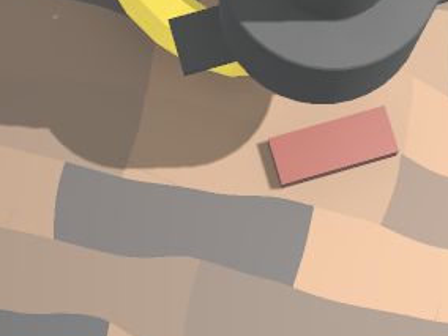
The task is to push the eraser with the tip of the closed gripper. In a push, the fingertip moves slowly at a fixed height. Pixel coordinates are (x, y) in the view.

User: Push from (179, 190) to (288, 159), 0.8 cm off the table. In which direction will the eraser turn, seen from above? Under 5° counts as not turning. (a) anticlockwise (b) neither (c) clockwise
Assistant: b
